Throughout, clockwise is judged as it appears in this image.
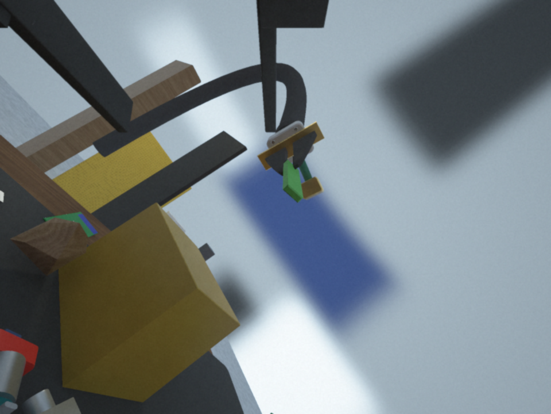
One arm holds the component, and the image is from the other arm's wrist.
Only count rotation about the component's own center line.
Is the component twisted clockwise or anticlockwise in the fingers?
Anticlockwise

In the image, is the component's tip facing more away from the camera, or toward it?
Toward

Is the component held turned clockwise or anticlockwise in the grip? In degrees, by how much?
Anticlockwise, 18 deg
